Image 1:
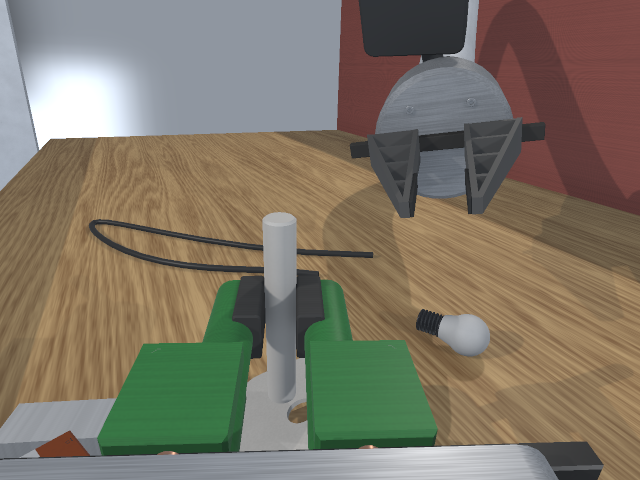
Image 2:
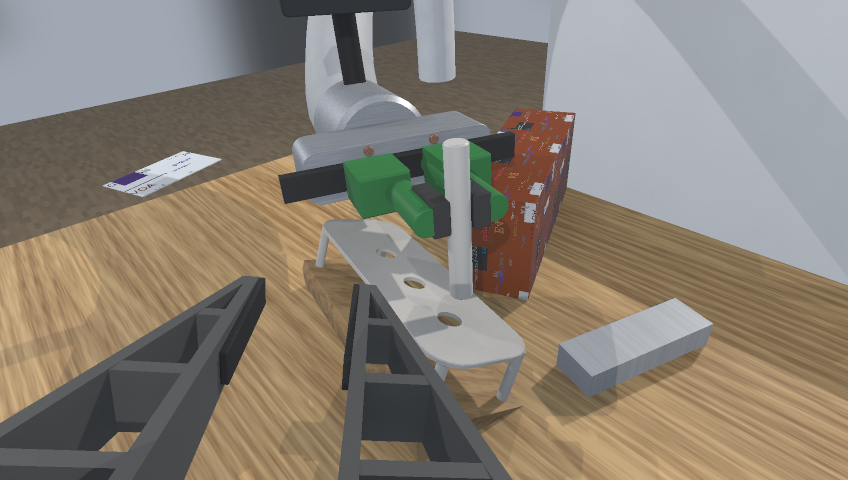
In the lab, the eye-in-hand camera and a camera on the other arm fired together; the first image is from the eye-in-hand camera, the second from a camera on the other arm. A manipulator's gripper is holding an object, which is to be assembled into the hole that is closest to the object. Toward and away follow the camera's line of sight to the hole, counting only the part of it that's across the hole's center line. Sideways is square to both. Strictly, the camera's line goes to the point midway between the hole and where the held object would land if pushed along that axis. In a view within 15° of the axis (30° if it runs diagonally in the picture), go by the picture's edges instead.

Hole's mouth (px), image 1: [301, 410]
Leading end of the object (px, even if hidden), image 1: [281, 394]
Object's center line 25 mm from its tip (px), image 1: [281, 337]
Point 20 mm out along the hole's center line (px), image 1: [282, 370]
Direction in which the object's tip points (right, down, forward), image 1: [-0.03, 0.91, 0.42]
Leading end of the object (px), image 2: [461, 294]
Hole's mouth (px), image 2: [449, 319]
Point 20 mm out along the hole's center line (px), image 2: [462, 278]
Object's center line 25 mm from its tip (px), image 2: [459, 243]
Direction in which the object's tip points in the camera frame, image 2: [0.07, 0.88, 0.48]
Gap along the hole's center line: 11 mm
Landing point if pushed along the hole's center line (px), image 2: [454, 316]
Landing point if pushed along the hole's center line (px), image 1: [292, 416]
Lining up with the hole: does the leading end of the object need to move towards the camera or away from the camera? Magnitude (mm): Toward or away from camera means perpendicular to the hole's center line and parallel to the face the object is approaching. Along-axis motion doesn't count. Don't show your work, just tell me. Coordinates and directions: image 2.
3 mm towards
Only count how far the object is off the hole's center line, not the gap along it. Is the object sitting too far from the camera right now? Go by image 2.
Yes
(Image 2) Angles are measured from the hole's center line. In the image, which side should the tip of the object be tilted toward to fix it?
Left
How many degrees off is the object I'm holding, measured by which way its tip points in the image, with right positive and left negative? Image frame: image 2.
16°
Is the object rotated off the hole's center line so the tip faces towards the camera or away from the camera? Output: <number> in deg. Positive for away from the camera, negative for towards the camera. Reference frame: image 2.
10
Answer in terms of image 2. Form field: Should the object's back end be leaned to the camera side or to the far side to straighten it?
The back end should be leaned 10° to the far side.
